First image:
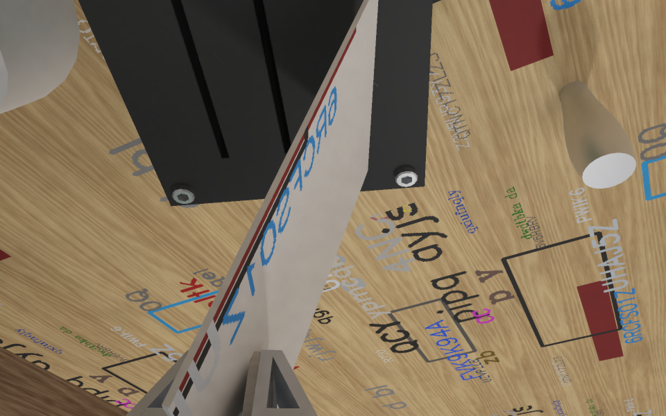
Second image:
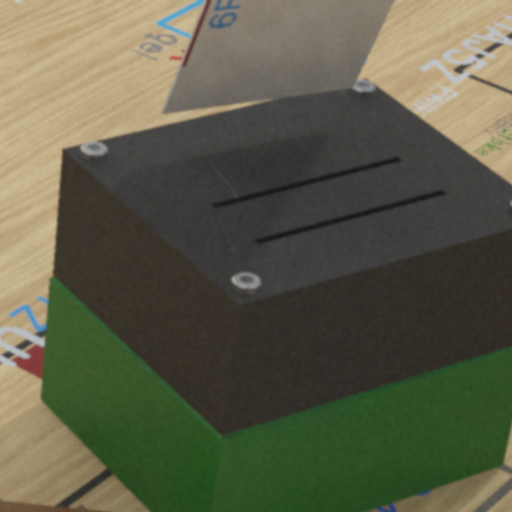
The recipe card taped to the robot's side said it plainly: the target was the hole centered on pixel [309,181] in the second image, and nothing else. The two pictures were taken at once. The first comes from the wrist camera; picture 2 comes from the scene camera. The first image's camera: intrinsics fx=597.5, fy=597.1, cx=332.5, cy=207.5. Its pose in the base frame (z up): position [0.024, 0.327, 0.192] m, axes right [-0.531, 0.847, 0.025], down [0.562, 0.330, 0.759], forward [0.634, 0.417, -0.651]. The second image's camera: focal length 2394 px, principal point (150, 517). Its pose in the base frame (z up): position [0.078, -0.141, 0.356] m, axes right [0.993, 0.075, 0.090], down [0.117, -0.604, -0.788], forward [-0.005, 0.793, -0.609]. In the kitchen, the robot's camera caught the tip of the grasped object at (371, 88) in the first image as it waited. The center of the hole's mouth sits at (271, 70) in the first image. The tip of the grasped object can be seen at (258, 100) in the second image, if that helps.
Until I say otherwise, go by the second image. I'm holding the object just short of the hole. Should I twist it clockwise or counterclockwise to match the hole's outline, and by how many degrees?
Counterclockwise, 5 degrees.

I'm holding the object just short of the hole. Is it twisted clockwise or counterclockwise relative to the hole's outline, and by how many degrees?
Clockwise, 5 degrees.

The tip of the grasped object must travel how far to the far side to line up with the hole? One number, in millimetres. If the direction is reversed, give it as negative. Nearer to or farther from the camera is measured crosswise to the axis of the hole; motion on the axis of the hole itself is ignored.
-17.6

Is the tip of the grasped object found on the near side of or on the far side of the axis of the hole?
Far side

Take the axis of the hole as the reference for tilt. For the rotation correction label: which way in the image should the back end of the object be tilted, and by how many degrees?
Left, 12°

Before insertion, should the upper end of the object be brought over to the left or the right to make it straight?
left

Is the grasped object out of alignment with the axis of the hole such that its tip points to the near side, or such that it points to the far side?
Far side

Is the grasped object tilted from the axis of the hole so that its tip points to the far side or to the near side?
Far side

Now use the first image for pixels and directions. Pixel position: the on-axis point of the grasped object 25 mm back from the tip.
(338, 167)

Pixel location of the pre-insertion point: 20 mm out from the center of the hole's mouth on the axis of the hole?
(267, 126)

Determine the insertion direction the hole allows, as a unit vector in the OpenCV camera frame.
[-0.03, -0.76, 0.65]

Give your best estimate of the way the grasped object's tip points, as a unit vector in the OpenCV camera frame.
[0.30, -0.75, 0.59]

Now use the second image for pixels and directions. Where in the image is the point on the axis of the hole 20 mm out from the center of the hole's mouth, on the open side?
(320, 106)

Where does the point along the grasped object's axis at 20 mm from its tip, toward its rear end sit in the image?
(284, 40)

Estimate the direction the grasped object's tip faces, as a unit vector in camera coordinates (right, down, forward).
[-0.27, 0.57, 0.78]

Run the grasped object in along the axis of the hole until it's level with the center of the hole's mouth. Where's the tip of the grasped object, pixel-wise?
(253, 138)

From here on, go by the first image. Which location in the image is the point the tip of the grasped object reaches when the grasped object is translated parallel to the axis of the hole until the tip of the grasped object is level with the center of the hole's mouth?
(368, 60)

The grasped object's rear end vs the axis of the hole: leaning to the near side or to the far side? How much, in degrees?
2° to the far side

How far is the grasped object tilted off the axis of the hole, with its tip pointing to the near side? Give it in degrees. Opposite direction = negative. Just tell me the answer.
2
